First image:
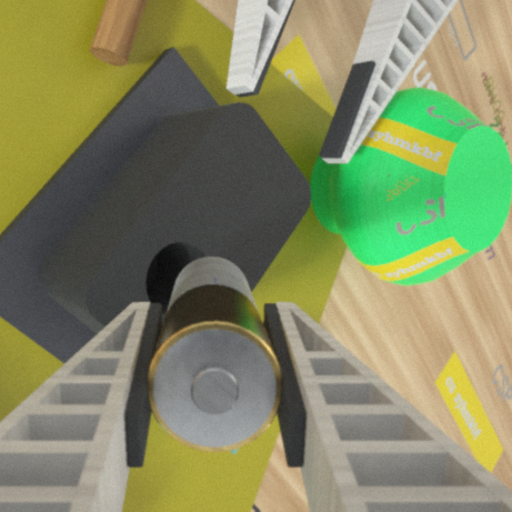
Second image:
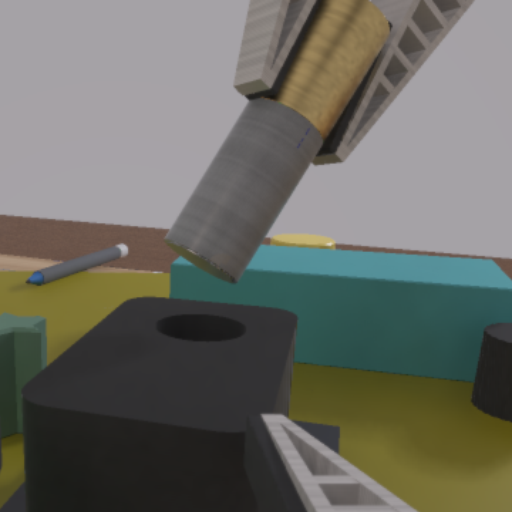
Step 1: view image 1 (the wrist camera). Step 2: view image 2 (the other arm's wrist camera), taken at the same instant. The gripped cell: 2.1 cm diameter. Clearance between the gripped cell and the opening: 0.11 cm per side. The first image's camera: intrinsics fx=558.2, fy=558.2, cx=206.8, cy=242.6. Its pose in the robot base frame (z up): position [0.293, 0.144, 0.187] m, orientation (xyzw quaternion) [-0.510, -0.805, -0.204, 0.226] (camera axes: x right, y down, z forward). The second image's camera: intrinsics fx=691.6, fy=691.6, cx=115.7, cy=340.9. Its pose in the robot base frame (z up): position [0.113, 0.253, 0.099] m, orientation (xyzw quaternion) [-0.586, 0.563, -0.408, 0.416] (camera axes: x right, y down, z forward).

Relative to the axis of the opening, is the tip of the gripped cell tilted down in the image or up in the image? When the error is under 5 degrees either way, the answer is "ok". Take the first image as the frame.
up
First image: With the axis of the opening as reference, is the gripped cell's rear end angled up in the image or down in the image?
down
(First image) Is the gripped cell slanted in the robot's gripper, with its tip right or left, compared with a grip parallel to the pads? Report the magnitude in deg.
0 degrees
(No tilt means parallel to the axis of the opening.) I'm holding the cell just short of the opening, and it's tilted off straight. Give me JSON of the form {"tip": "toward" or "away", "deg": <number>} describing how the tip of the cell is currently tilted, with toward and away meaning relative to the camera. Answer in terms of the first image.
{"tip": "away", "deg": 33}
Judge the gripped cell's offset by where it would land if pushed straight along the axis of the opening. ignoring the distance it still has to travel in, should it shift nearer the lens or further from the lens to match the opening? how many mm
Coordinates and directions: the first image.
nearer the lens, 1 mm
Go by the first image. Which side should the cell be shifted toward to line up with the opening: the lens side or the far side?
the lens side
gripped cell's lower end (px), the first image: (211, 293)
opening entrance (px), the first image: (179, 279)
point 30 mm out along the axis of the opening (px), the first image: (241, 297)
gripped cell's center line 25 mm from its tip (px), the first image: (212, 316)
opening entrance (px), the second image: (200, 327)
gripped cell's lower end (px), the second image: (199, 262)
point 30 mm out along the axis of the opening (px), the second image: (206, 207)
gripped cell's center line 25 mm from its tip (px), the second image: (253, 175)
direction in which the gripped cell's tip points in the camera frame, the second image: [-0.52, 0.85, 0.03]
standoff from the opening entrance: 16 mm
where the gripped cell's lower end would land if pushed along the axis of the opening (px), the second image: (196, 325)
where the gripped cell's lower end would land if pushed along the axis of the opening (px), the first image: (180, 284)
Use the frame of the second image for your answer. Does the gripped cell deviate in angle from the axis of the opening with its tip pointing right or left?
left
